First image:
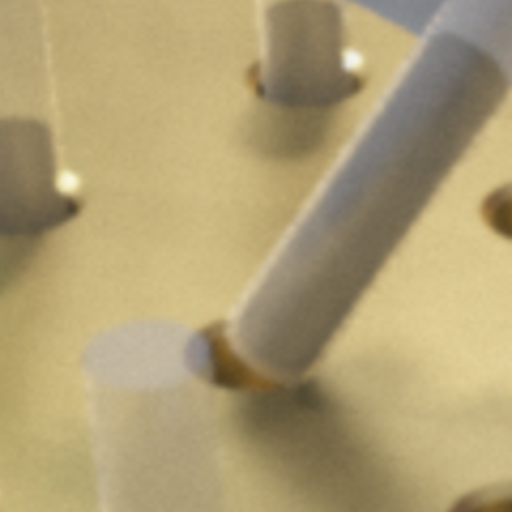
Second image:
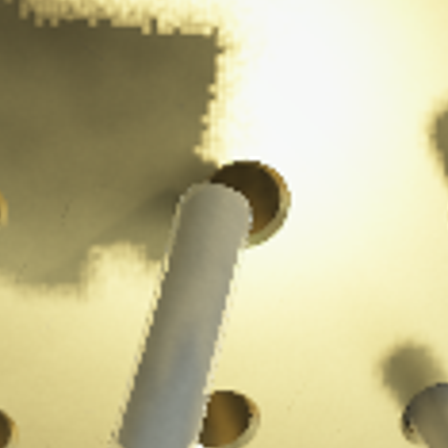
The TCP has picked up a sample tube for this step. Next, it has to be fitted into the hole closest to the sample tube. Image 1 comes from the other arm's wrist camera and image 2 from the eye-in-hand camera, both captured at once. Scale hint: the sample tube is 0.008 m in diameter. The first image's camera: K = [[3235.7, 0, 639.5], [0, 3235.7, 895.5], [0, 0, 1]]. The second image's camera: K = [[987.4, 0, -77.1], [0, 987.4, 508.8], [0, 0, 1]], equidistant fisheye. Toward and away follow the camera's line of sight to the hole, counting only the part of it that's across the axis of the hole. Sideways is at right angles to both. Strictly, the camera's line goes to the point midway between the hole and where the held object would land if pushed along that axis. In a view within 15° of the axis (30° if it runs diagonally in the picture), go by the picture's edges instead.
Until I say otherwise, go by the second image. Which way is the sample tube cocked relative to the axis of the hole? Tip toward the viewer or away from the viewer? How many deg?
13° toward
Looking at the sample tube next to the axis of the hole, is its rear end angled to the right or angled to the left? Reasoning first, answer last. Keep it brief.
Tip at (217, 204)
20 mm back along its center line: (176, 361)
If it were straight, that would be at (266, 305)
The difference has a component of 109.2 px to the left
At about 10.38 px/mm, that's 109.2 / 10.38 = 10.5 mm
Its rear end leans asin(10.5 / 20) = 32° that way, so its tip points to the right
Answer: Left
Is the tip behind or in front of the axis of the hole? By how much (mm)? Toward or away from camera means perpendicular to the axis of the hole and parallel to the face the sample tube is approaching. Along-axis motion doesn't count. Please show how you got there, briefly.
The second image: tip at (217, 204), hole at (242, 205)
The first image: tip at (267, 352), hole at (254, 351)
Let g be the gap along the axis, d the offset away from the second image's camera, and s the offset to the right in the second image
s ≈ -2.4 mm
In the second image it looks -1.4 mm out along the axis: 0.52 g + 0.85 d + 0.02 s = -1.4
In the first image it looks -0.1 mm out along the axis: 0.84 g + 0.49 d + 0.23 s = -0.1
Solving: g = 2.3 mm, d = -3.0 mm
Answer: 3.0 mm in front
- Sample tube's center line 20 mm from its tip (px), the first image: (401, 162)
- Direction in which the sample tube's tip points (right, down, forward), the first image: [-0.57, 0.63, 0.54]
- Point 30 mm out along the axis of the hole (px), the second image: (325, 367)
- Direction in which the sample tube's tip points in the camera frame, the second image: [0.34, -0.90, 0.27]
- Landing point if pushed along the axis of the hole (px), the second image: (212, 195)
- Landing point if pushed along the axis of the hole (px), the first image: (269, 375)
